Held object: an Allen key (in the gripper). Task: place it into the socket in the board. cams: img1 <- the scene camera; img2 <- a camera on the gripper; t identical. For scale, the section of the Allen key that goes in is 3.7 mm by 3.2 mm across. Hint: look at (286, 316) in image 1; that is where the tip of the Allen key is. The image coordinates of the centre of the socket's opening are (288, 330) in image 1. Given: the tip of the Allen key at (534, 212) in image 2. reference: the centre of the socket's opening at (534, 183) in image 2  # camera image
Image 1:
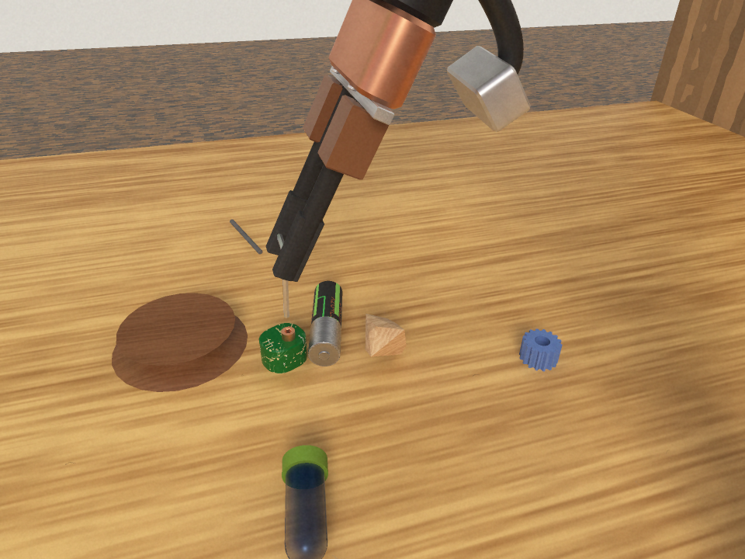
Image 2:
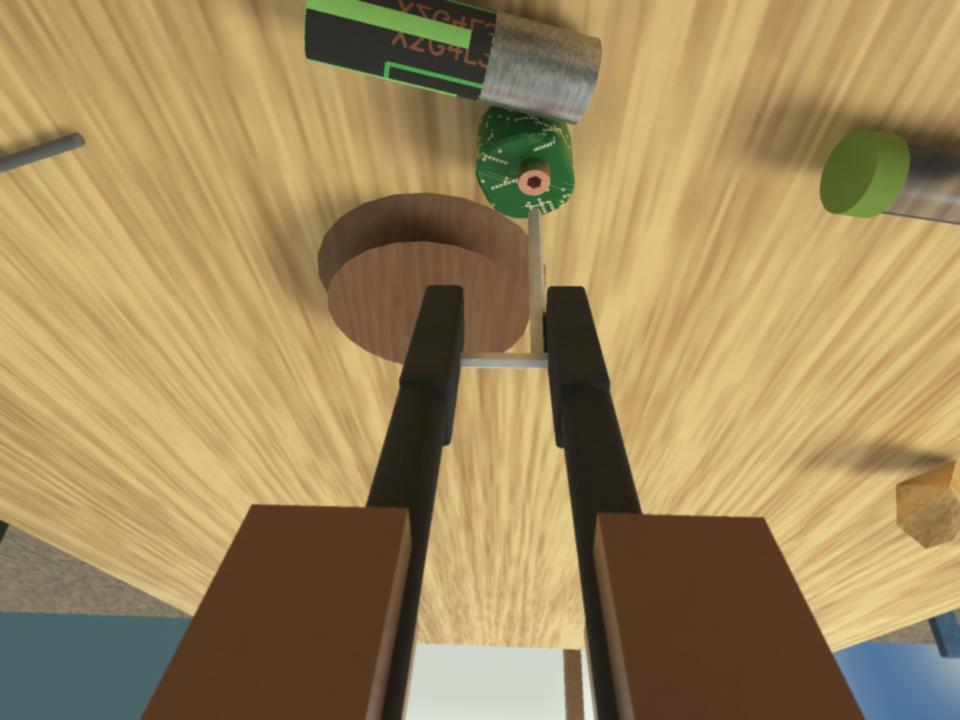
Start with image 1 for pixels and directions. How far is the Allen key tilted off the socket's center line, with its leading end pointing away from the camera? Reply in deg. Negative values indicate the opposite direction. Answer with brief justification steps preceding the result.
If it were straight, the Allen key would be seen about 52° from end-on
It's seen about 53° from end-on
Its tail end leans 53 - 52 = 1° away from the camera, so its leading end points towards the camera
Answer: -1
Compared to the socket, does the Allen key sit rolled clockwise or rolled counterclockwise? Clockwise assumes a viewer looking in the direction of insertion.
clockwise
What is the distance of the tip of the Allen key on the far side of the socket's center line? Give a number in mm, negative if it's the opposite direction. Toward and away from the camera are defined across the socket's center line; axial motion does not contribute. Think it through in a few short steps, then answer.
Image 1: leading end at (286, 316), socket at (288, 330)
Image 2: leading end at (534, 212), socket at (534, 183)
Let g be the gap along the axis, d the offset away from image 1's camera, and s the offset to the right in image 1
s ≈ 0.0 mm
In image 1 it looks 9.1 mm out along the axis: 0.78 g + 0.63 d = 9.1
In image 2 it looks 0.0 mm across the axis (right is positive): -0.98 d + 0.18 s = 0.0
Solving: g = 11.7 mm, d = 0.0 mm
Answer: 0.0
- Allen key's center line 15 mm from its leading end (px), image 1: (285, 297)
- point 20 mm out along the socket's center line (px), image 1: (285, 305)
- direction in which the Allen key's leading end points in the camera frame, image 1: [-0.05, 0.83, 0.55]
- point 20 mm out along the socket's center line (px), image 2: (535, 235)
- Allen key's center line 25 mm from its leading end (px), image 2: (536, 281)
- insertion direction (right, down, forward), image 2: [0.04, -0.83, 0.55]
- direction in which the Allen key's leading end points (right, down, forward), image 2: [0.04, -0.81, 0.59]
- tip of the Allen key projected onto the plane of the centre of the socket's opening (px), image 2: (534, 183)
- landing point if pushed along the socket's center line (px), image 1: (288, 330)
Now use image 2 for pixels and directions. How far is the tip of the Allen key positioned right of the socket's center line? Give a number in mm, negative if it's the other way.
0.0
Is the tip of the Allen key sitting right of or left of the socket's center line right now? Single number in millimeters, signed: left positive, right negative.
0.0
